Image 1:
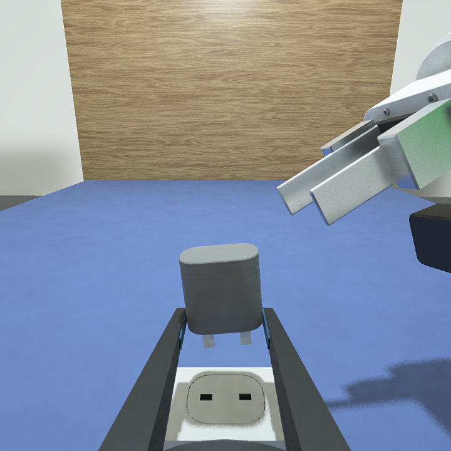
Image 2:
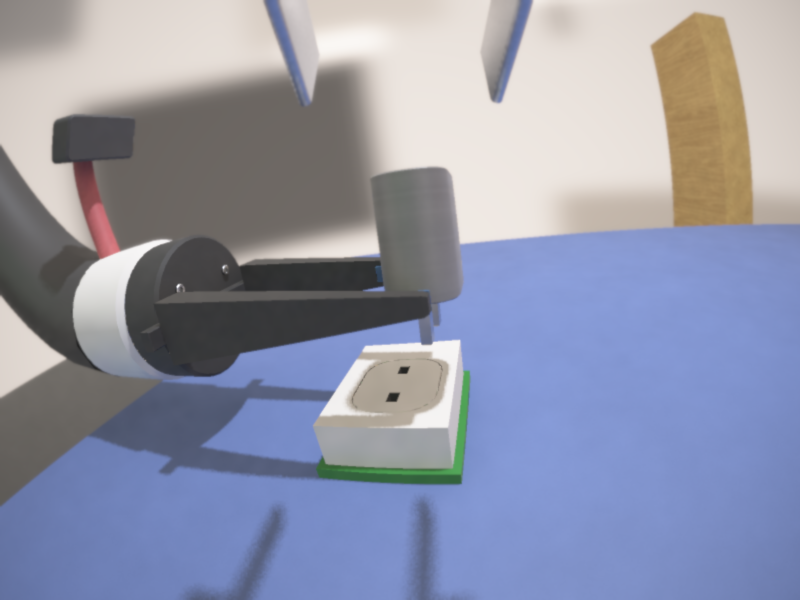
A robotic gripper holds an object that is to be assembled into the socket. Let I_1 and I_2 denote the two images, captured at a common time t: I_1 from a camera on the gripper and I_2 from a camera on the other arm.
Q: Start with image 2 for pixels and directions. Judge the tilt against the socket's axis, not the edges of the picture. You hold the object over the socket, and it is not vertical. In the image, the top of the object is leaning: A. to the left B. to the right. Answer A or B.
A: B
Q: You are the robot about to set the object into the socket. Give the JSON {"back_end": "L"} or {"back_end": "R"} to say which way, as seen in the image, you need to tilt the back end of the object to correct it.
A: {"back_end": "L"}
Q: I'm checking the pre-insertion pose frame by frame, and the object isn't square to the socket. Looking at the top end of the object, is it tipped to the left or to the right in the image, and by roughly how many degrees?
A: To the right, about 2°
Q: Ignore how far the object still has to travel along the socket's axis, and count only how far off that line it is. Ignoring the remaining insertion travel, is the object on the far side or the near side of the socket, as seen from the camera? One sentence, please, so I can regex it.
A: It is on the near side.
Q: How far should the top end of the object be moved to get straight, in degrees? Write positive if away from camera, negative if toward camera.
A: -5°
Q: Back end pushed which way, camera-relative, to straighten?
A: Toward the camera.
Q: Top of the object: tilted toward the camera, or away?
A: Away
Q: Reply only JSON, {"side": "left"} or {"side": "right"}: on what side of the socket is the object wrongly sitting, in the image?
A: {"side": "right"}
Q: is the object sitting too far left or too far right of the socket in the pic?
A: too far right
